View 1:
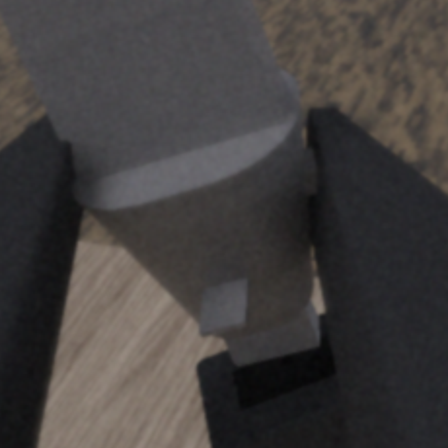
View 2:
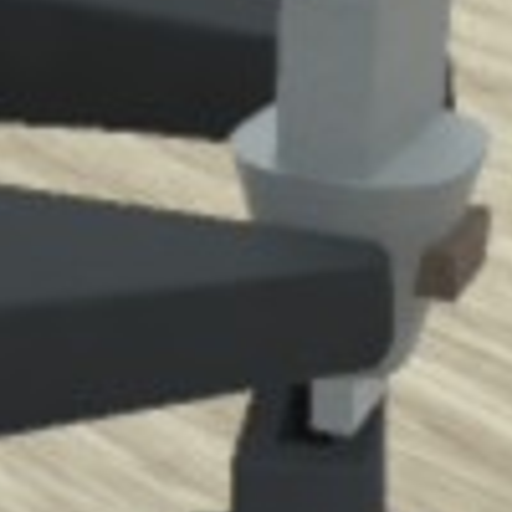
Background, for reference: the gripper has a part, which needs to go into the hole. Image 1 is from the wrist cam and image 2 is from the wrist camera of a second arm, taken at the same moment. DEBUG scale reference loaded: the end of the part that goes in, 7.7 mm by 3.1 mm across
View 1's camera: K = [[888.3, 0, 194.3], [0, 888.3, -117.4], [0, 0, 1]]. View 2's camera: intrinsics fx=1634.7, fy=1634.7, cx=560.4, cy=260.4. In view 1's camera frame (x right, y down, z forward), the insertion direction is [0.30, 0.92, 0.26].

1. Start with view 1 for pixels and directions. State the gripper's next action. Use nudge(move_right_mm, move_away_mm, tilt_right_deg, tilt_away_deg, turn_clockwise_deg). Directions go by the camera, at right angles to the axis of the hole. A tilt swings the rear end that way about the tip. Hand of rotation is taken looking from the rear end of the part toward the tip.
nudge(-0.3, -2.8, 4, -3, -14)
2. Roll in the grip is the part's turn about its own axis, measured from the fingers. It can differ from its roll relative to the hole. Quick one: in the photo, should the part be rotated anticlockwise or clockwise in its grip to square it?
It should be rotated anticlockwise in its grip.
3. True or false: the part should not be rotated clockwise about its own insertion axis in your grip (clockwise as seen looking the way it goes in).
True
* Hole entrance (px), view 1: x=285, y=372
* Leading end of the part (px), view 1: x=278, y=343
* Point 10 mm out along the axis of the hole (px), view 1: x=251, y=276
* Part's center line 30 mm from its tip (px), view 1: x=147, y=46
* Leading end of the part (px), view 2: x=348, y=410
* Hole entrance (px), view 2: x=312, y=412
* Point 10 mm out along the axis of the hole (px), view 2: x=310, y=296
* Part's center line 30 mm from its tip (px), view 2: x=370, y=25
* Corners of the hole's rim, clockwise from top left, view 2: x=292, y=382, x=346, y=384, x=333, y=445, x=276, y=442
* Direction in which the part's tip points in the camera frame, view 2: [-0.10, 0.92, 0.38]
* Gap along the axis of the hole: 0.5 mm
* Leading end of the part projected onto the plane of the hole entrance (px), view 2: x=348, y=415
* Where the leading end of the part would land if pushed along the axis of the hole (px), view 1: x=279, y=347
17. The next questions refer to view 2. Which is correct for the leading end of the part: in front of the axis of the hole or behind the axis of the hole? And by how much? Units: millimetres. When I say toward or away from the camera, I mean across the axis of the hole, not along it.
In front, 0.6 mm
